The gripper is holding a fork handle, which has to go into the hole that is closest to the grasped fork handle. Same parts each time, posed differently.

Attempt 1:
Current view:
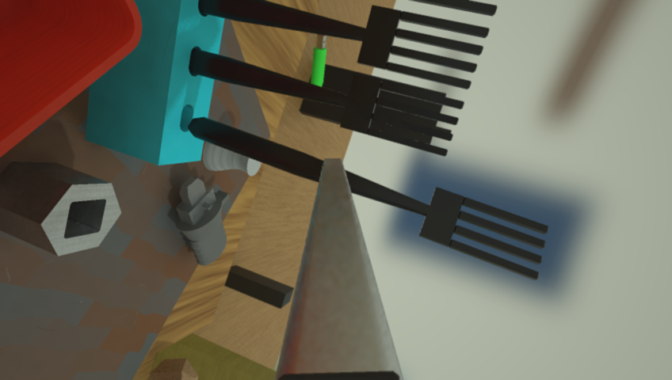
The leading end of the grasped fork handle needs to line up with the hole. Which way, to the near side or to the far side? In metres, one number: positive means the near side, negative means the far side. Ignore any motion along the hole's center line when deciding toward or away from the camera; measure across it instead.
-0.0001

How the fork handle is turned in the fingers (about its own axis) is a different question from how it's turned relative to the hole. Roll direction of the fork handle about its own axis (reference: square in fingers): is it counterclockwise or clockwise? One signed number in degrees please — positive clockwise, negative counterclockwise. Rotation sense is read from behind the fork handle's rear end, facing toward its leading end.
-14

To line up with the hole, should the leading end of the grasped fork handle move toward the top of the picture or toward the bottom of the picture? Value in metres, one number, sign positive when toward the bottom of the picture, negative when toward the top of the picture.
-0.0017

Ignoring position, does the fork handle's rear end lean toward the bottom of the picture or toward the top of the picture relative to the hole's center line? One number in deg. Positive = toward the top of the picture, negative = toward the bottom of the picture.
-3

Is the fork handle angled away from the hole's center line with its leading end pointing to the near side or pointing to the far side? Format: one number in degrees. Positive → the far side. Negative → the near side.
1
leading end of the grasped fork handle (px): (192, 124)
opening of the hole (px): (186, 118)
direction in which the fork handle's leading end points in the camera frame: [-0.92, -0.35, 0.20]

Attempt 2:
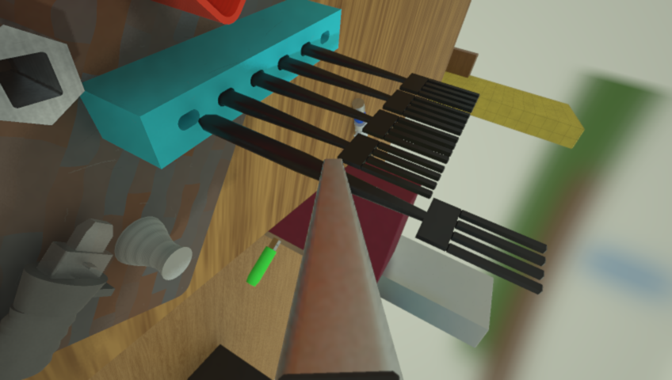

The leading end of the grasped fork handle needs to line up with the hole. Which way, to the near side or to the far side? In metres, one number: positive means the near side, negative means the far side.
0.0030

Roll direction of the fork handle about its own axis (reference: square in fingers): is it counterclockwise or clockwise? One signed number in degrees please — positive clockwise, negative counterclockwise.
9

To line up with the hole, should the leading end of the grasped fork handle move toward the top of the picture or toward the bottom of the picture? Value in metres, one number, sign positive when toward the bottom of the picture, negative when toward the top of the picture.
0.0027

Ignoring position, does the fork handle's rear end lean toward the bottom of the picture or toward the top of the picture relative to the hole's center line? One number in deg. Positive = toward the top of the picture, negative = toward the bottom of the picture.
0

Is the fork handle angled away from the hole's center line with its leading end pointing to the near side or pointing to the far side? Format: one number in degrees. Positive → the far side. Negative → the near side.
0
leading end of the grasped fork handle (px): (203, 119)
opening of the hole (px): (189, 119)
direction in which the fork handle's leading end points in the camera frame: [-0.87, -0.40, 0.29]

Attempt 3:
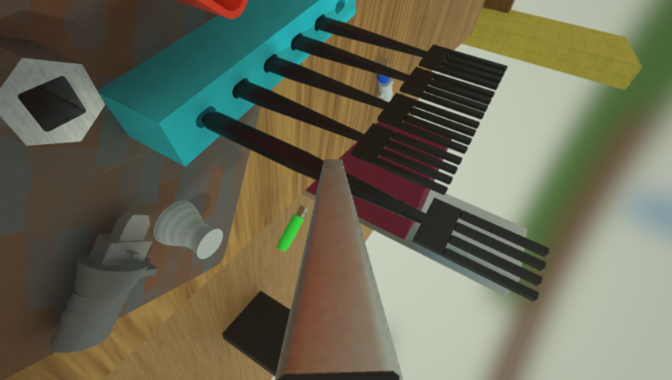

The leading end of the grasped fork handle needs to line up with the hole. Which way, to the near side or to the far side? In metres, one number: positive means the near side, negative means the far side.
0.0000

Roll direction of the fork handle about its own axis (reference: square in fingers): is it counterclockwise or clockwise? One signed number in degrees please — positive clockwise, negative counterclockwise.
0

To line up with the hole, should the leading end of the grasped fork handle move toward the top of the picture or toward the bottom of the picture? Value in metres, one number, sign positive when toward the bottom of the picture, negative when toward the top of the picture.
0.0000

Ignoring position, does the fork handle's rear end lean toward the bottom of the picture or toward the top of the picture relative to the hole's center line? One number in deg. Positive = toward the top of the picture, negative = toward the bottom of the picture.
0

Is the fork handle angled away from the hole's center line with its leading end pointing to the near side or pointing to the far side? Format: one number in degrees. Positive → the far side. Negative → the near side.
0
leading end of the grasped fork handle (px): (206, 117)
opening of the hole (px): (206, 117)
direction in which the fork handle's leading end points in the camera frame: [-0.86, -0.41, 0.30]

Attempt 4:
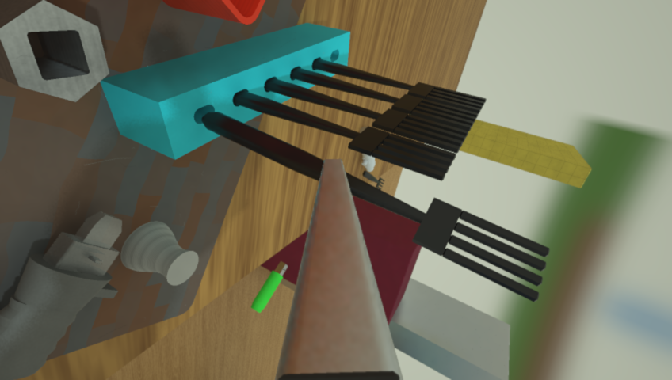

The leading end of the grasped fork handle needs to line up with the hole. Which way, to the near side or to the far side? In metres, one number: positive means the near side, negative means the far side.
-0.0011

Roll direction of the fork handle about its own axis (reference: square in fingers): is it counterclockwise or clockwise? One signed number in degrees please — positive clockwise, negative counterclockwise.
0

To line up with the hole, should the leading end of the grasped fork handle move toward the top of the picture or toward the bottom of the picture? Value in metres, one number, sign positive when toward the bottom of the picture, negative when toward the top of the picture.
-0.0010

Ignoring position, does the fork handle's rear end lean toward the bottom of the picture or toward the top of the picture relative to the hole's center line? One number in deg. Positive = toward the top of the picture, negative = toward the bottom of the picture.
-4

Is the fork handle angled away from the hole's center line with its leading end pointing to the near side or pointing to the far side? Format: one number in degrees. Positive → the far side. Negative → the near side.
-3
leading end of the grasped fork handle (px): (206, 117)
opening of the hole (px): (204, 114)
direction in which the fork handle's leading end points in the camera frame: [-0.86, -0.41, 0.30]

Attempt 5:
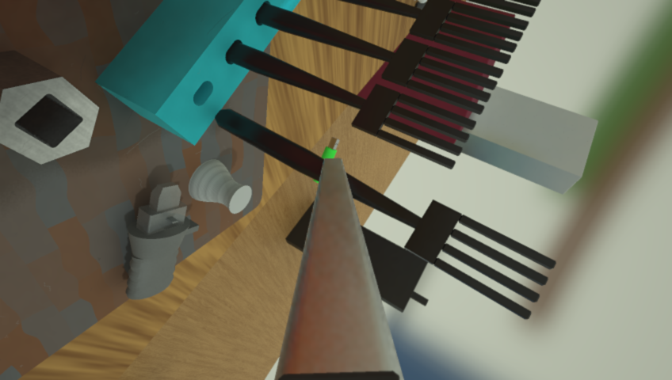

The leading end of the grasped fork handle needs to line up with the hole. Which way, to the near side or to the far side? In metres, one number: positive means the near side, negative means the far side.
0.0113

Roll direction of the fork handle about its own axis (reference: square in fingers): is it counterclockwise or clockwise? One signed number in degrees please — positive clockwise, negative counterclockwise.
-18

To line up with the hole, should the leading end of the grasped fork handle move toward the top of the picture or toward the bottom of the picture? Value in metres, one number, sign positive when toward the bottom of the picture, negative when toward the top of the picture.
-0.0052

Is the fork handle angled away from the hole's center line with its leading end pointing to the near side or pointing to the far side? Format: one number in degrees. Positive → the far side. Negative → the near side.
6
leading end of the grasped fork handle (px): (219, 114)
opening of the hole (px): (203, 93)
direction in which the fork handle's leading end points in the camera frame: [-0.80, -0.45, 0.40]

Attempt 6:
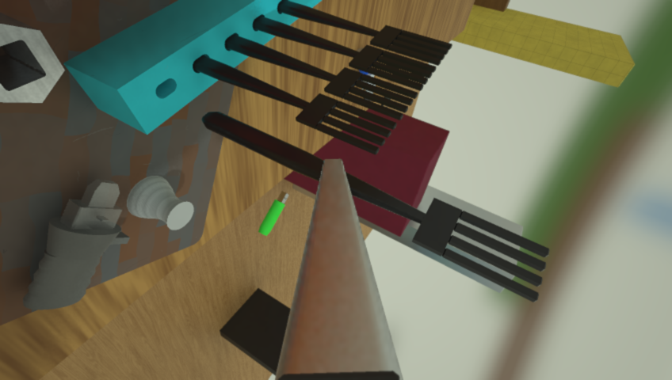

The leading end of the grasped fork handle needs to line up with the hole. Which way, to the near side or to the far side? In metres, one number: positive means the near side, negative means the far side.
-0.0024

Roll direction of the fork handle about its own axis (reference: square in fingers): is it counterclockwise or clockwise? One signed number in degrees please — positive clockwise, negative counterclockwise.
0

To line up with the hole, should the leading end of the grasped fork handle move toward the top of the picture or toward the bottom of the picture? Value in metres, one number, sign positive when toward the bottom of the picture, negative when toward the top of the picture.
-0.0039

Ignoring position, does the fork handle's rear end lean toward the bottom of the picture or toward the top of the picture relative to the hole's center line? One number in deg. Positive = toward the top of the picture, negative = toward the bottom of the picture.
0

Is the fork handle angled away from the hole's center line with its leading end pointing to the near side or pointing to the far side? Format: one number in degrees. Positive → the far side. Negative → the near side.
0
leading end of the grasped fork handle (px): (206, 117)
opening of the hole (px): (166, 88)
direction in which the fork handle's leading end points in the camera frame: [-0.86, -0.41, 0.31]

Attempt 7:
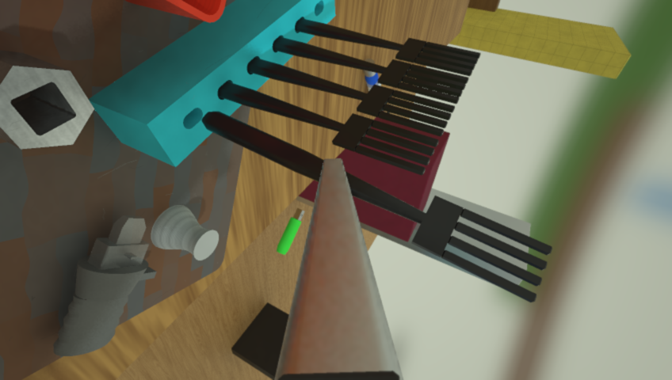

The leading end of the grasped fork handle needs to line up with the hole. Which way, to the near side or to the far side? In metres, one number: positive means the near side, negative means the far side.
-0.0031

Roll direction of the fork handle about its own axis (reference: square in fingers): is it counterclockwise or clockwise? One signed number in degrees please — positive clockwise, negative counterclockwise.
-11

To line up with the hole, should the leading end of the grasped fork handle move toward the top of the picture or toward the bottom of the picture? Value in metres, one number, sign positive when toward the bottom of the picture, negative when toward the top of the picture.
0.0025

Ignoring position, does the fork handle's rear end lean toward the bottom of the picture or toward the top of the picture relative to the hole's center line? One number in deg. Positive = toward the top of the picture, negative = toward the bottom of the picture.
-4

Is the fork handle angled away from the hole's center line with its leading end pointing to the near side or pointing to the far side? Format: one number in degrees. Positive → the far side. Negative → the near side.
-1
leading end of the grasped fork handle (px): (206, 117)
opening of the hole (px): (193, 118)
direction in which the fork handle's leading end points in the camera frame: [-0.86, -0.41, 0.30]

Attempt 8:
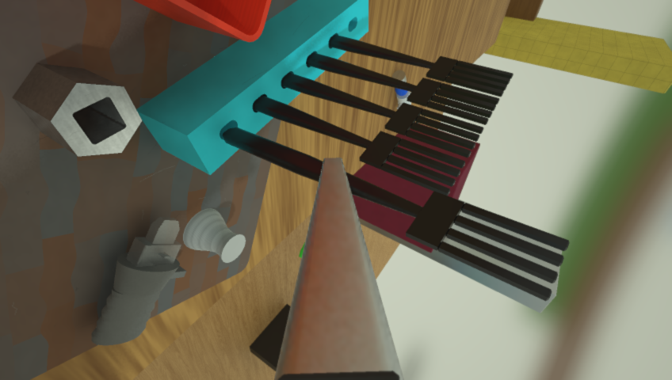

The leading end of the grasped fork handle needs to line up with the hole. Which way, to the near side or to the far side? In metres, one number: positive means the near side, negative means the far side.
-0.0011

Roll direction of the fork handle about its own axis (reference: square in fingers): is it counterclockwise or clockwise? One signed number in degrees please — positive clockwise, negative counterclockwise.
-1

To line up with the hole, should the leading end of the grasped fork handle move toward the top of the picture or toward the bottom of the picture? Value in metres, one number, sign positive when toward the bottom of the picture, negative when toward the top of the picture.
-0.0017

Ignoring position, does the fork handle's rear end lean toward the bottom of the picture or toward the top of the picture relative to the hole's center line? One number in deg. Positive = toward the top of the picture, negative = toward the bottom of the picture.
1

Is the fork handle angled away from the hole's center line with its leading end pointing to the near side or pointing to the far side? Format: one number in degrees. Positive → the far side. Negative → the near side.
8
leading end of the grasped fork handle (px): (227, 133)
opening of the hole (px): (228, 130)
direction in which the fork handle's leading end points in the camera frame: [-0.78, -0.34, 0.52]
